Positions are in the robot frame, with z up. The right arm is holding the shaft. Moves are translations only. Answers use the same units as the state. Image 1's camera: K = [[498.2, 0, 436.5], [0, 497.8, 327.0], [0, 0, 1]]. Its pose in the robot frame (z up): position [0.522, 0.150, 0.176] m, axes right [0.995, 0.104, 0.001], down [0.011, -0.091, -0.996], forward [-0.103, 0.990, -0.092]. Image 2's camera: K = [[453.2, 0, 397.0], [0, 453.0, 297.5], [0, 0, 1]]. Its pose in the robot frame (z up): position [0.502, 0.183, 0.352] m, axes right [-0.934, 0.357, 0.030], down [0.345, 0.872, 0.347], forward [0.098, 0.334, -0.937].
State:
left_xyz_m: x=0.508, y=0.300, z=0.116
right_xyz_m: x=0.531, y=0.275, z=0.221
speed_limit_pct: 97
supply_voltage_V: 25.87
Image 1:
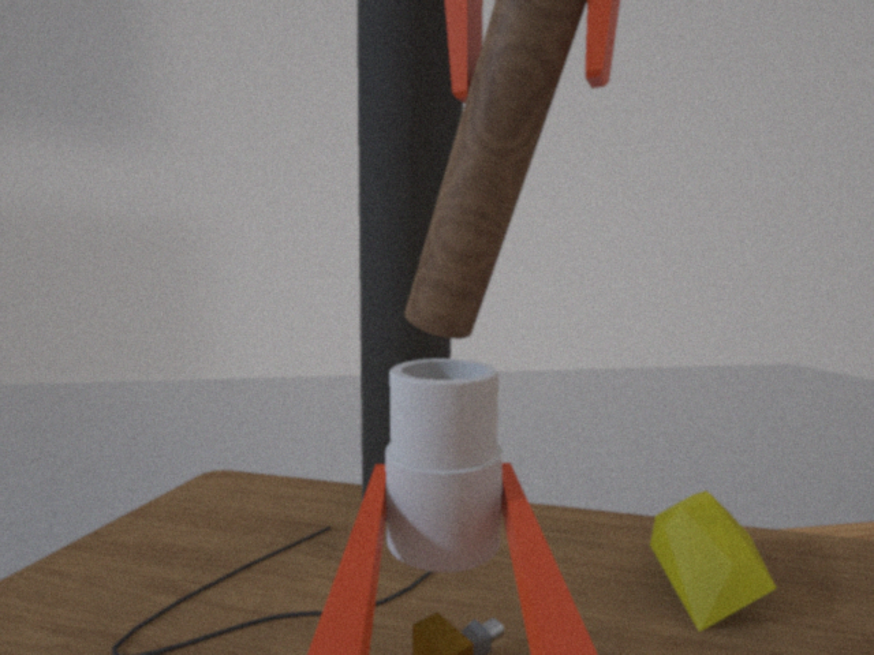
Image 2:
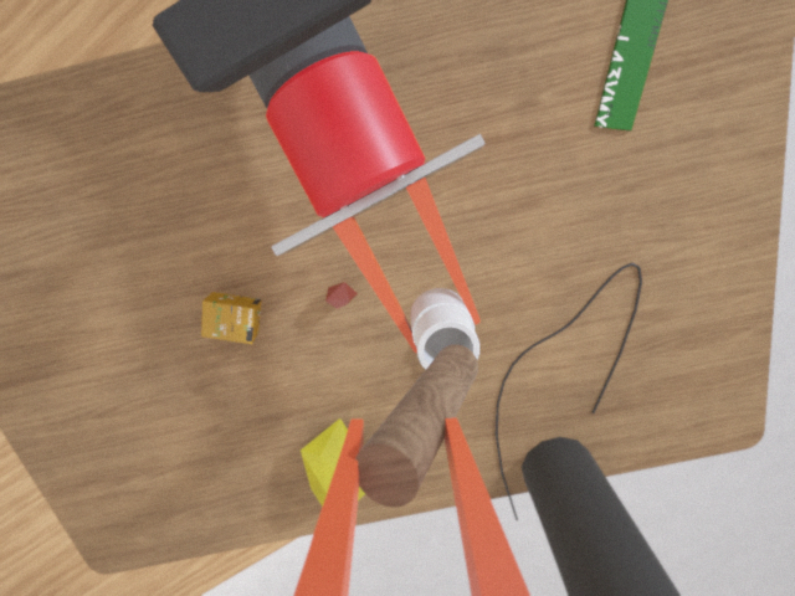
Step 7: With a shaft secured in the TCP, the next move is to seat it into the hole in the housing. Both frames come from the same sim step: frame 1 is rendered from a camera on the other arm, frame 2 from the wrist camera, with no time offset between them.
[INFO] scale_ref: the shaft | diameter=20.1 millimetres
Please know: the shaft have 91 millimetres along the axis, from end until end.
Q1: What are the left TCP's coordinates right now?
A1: x=0.508, y=0.300, z=0.116

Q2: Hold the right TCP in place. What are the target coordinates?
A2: x=0.531, y=0.275, z=0.221

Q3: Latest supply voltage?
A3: 25.87 V
